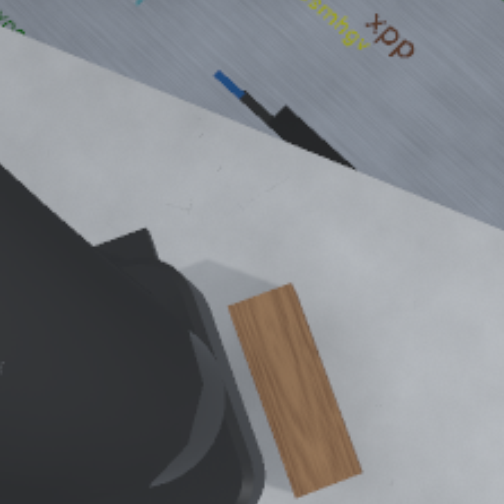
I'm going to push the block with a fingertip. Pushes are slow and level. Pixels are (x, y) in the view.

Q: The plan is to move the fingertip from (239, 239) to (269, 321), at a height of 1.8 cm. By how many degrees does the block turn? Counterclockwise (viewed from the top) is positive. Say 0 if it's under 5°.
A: 0
